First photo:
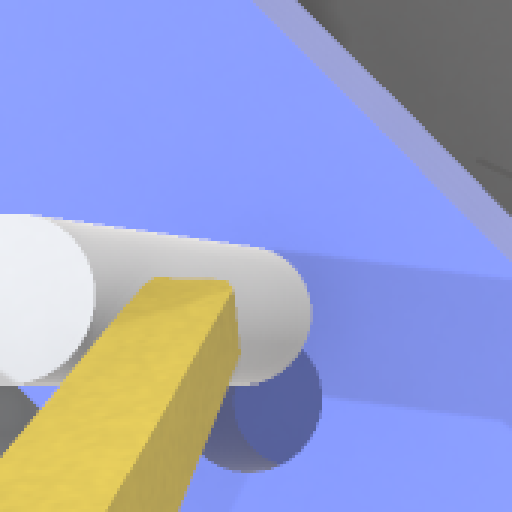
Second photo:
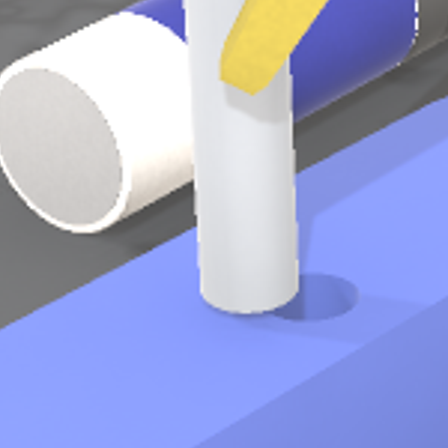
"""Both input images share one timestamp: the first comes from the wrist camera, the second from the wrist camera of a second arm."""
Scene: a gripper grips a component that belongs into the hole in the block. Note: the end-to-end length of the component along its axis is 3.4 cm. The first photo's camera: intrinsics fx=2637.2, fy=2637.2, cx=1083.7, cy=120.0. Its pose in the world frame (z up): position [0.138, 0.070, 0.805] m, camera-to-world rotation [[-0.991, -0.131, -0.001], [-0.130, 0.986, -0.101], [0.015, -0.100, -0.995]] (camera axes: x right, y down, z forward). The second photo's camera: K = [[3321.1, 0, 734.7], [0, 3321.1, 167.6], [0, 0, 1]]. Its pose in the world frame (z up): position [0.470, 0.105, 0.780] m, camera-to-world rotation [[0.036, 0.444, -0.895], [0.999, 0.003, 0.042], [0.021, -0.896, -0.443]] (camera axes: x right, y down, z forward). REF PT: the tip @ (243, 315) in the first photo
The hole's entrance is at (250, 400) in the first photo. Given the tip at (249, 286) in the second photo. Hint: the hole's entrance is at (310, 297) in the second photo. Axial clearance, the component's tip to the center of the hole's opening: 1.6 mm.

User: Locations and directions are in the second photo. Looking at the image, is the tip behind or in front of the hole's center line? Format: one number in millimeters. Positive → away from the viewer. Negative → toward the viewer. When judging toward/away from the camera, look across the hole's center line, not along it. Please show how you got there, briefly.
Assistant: The second photo: tip at (249, 286), hole at (310, 297)
The first photo: tip at (243, 315), hole at (250, 400)
Let g be the gap along the axis, d the offset away from the second photo's camera, and s the offset to the right in the second photo
s ≈ -5.6 mm
In the second photo it looks 1.2 mm out along the axis: 0.88 g + 0.48 d = 1.2
In the first photo it looks 0.6 mm out along the axis: 0.29 g - 0.96 d + 0.04 s = 0.6
Solving: g = 1.6 mm, d = -0.4 mm
Final answer: -0.4

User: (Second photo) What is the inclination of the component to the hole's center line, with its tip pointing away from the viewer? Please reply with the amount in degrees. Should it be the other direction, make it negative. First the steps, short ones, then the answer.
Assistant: If it were straight, the component would be seen about 62° from end-on
It's seen about 58° from end-on
Its back end leans 62 - 58 = 4° toward the viewer, so its tip points away from the viewer
Final answer: 4
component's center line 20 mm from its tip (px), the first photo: (118, 306)
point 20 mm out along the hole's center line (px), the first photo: (149, 402)
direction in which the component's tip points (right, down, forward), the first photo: [0.05, 0.10, 0.99]
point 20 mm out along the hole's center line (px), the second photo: (302, 107)
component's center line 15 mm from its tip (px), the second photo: (243, 149)
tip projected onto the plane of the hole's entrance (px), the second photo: (250, 301)
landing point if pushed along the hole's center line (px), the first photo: (250, 316)

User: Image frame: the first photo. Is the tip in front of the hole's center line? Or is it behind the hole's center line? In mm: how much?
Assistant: 0.4 mm behind
